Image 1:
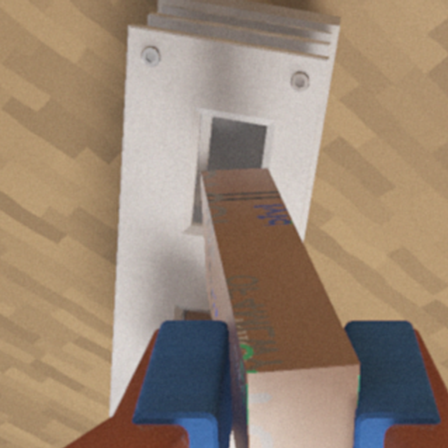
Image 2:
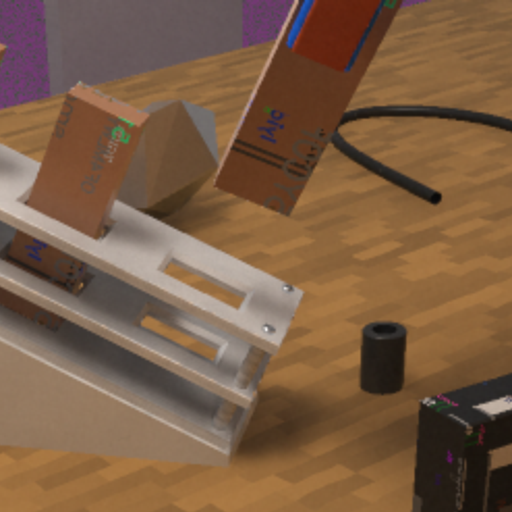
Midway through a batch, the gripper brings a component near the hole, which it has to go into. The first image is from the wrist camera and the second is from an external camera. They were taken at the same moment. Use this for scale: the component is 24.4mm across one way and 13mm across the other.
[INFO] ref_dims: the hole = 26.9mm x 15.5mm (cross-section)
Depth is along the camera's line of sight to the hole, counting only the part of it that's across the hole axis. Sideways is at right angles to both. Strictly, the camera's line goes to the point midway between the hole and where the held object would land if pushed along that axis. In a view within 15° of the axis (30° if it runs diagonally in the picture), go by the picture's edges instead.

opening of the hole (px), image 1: [226, 179]
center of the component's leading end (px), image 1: [236, 230]
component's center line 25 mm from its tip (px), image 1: [251, 281]
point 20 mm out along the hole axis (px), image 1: [215, 206]
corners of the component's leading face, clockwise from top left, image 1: [200, 170], [268, 167], [269, 284], [206, 288]
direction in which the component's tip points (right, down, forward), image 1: [-0.16, -0.51, 0.85]
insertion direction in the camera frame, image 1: [0.06, -0.50, 0.86]
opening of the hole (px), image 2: [206, 279]
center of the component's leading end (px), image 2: [254, 189]
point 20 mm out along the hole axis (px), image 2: [232, 226]
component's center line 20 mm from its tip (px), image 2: [280, 136]
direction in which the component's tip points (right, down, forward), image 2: [-0.25, 0.61, 0.75]
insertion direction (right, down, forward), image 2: [-0.32, 0.74, 0.59]
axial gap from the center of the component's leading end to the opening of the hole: 35.9 mm
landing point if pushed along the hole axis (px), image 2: [206, 289]
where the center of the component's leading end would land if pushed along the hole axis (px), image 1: [253, 177]

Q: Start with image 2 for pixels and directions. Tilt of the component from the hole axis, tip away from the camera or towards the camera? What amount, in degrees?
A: 13° away

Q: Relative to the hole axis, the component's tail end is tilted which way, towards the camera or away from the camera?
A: towards

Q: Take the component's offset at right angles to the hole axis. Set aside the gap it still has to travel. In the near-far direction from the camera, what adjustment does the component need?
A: Move it farther from the camera.

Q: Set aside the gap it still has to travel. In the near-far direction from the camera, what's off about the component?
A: It's too near the camera.

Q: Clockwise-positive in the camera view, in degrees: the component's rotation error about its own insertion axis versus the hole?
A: -9°

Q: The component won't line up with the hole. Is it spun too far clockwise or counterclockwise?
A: It's spun 9° too far counterclockwise.

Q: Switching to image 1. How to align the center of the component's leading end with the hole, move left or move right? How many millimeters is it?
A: 5.7 mm left

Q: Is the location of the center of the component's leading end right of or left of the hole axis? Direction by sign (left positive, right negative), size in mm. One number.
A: -5.7

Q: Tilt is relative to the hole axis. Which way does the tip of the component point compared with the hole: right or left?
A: Left

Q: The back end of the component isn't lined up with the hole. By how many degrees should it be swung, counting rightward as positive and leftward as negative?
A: -12°
